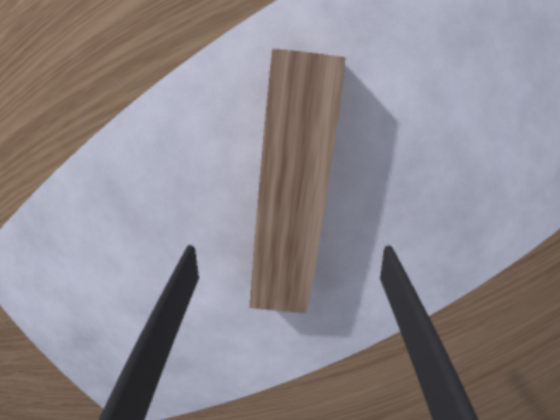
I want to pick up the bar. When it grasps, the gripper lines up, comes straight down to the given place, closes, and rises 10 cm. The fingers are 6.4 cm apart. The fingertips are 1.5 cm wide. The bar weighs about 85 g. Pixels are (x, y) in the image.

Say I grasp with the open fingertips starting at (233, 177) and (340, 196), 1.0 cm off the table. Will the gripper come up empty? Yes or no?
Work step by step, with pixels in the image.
Way in: clear.
The fingers overlap it by 1.4 cm from their tips.
Width at the pads: 3.8 cm
Once gripped, the pads press on it head-on.
Weight: about 85 g
Center of mass: (292, 191), 0.2 cm horizontally from the middle of where it's gripped
The pads can hold that.
Answer: No
